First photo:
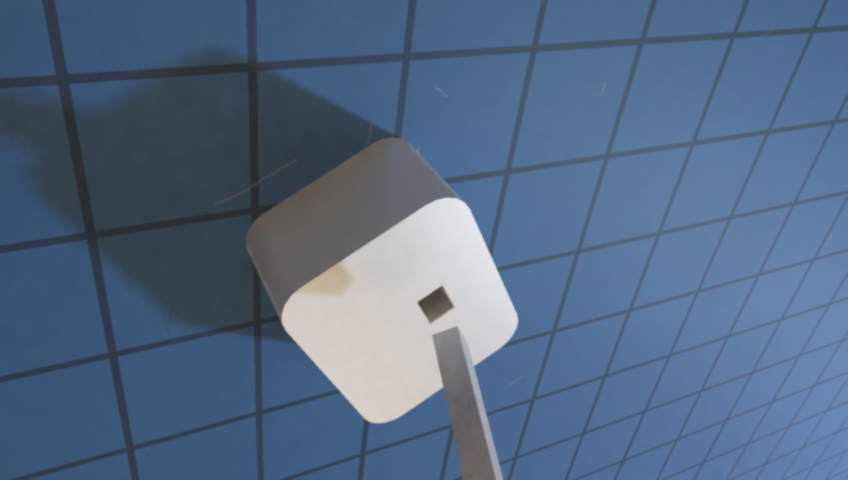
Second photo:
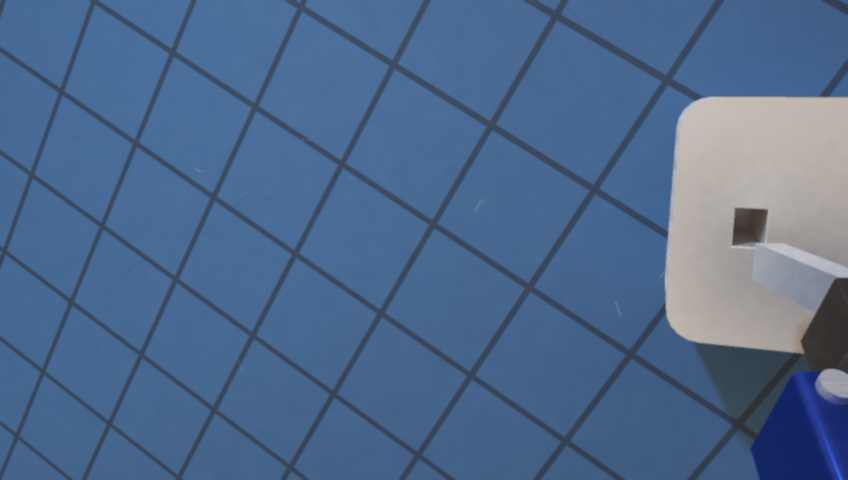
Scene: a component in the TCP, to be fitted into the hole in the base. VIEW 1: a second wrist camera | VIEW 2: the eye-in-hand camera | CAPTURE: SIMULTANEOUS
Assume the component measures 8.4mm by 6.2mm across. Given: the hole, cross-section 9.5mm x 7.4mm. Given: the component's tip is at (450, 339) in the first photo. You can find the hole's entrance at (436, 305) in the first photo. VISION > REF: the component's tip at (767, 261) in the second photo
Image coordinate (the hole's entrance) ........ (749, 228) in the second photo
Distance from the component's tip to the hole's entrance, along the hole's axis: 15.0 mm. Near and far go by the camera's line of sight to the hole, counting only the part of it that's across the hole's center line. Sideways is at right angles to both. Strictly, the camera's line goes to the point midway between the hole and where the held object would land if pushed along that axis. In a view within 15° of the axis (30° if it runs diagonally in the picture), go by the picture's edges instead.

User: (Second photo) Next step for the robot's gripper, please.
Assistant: Tilt the component's rear end 18.1° left, pivoting on its leading end. Move the component 2 mm left and 5 mm up in the image. Then slide it straight in.
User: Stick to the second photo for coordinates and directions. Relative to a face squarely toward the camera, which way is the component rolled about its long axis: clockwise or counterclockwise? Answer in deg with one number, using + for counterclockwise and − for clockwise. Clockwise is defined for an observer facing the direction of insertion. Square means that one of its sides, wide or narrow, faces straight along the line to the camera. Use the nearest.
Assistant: 23.3
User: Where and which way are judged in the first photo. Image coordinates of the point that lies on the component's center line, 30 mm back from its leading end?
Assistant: (479, 460)
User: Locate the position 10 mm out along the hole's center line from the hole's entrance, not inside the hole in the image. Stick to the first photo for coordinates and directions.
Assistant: (455, 331)
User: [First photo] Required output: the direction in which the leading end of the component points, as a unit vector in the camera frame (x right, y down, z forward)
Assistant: [-0.17, -0.71, 0.68]
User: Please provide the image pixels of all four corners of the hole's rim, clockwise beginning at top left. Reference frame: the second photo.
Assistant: (735, 207), (768, 209), (764, 248), (731, 246)
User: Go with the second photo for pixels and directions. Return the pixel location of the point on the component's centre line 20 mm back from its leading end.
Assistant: (816, 283)
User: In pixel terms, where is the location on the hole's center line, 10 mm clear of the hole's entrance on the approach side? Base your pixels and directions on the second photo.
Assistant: (755, 235)
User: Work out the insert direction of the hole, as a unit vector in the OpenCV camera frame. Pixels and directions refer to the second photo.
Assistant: [0.31, -0.19, 0.93]
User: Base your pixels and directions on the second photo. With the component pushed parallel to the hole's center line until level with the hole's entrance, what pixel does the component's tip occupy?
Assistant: (758, 248)
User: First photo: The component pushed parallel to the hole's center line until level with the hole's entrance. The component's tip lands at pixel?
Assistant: (421, 299)
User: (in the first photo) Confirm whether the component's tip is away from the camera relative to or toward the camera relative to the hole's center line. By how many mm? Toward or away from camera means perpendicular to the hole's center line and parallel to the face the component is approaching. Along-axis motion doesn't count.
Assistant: Toward, 5 mm
